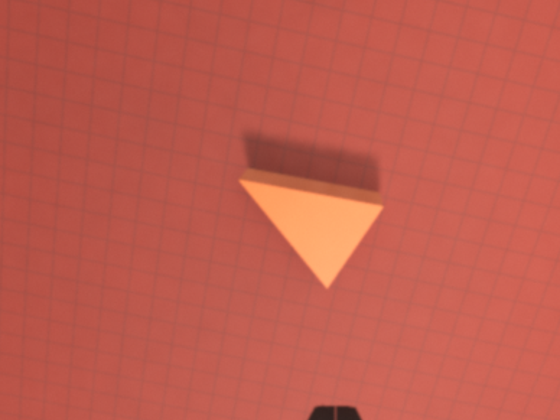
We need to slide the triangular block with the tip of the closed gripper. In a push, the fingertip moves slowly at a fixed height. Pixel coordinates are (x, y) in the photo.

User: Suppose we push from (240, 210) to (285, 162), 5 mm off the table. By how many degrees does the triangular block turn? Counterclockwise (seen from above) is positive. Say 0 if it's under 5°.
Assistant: -39
